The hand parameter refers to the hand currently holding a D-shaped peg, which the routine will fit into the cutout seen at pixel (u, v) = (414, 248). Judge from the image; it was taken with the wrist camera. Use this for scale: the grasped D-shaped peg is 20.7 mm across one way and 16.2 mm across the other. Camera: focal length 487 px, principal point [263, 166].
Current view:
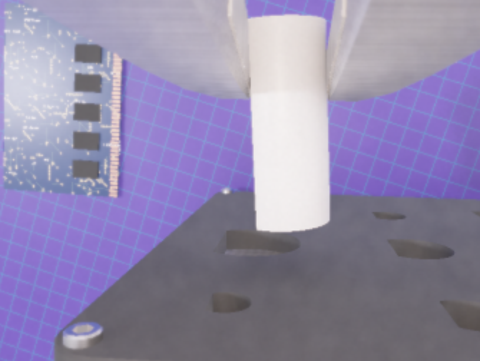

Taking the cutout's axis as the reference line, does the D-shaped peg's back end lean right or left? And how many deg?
left, 3.1°
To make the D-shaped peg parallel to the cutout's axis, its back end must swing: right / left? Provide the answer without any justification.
right
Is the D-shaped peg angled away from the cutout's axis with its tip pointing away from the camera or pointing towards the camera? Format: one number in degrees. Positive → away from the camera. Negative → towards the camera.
3.1
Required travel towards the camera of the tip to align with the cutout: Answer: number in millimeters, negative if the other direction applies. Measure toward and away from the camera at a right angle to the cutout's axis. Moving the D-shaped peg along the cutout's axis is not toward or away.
-28.4
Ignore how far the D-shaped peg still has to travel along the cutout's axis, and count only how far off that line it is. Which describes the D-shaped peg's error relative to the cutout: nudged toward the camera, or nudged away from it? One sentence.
It's nudged toward the camera.
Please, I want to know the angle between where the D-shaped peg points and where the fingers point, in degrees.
71.5°
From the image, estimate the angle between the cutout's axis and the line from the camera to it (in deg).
75.7°
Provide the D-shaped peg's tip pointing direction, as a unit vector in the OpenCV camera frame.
[0.04, 0.99, 0.14]
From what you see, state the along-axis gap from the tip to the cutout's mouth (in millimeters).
12.0 mm
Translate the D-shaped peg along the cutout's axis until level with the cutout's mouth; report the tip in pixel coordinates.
[283, 269]
